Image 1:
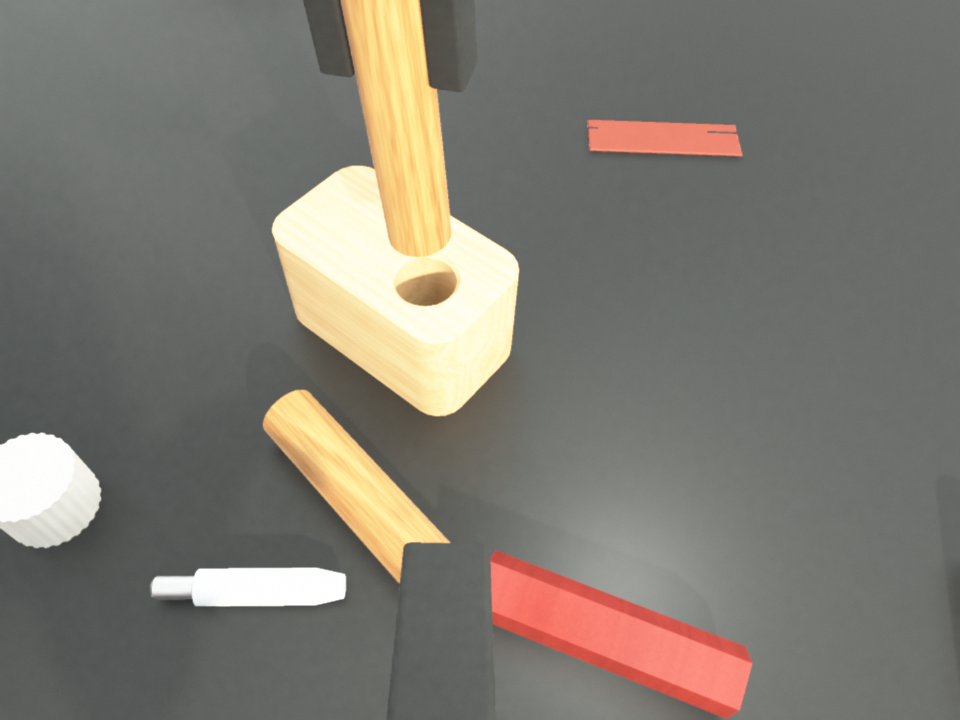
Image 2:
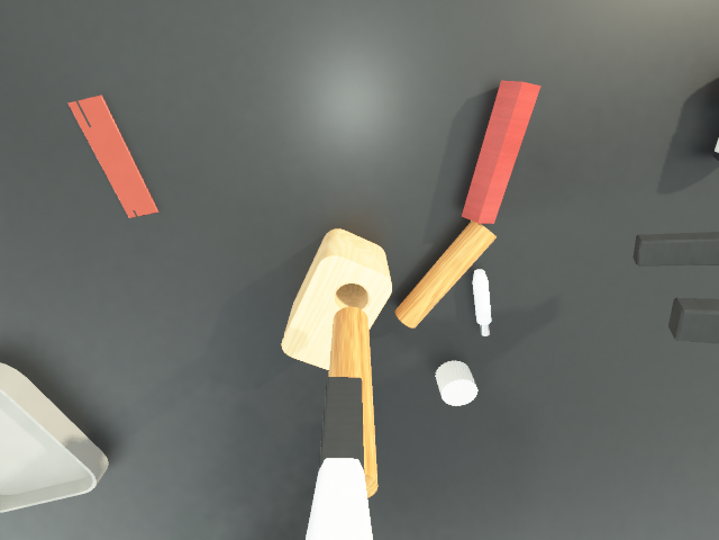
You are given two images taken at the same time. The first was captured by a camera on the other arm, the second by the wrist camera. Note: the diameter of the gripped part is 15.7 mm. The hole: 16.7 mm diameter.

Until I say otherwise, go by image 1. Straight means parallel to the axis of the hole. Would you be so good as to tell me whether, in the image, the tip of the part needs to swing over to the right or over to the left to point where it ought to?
It needs to swing 3.9° over to the left.

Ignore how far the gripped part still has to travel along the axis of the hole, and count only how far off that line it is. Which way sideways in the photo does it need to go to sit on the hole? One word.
right

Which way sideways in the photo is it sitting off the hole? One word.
left
